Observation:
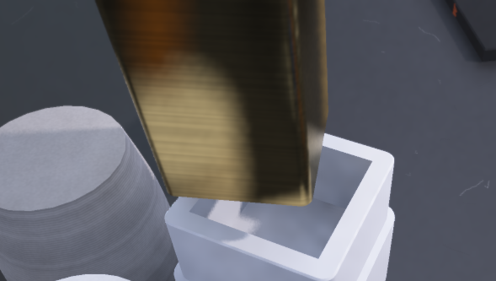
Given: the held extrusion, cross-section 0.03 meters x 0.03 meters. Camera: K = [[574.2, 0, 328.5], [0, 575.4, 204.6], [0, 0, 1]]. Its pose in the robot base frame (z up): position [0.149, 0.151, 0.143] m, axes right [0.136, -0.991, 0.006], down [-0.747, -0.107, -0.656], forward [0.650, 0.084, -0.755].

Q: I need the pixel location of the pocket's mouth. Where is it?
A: (284, 185)

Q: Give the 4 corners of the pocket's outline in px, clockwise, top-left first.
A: (256, 125), (372, 161), (318, 259), (188, 211)

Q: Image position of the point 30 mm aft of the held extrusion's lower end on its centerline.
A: (229, 25)

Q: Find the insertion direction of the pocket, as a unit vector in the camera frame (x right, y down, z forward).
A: [-0.01, 0.66, 0.75]

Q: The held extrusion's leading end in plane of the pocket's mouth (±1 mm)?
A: No

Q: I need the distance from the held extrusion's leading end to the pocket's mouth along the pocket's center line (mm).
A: 9.2 mm

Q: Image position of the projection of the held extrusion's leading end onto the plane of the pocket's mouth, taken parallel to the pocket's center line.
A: (255, 176)

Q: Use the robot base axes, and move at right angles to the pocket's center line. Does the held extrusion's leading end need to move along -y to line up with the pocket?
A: Yes

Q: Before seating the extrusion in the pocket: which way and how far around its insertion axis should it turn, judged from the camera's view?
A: clockwise 17°

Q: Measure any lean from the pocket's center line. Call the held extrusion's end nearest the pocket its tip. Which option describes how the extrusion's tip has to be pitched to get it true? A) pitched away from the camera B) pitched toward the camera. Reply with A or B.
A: B

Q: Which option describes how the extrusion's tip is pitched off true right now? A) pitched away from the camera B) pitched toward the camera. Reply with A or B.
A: A

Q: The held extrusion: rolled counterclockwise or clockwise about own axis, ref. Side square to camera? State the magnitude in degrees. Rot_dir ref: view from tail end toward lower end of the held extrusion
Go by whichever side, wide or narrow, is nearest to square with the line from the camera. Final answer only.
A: Clockwise, 19°

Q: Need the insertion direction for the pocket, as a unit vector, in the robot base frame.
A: [0.00, 0.00, -1.00]

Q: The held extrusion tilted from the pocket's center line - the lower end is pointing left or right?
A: Right

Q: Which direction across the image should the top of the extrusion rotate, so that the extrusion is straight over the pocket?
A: Right

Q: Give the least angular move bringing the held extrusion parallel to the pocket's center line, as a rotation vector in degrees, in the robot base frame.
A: [1, 2, 0]

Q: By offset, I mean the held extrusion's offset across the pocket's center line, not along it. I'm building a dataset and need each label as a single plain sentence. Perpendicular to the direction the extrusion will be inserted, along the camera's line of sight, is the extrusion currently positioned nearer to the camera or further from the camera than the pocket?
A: It is positioned further from the camera.
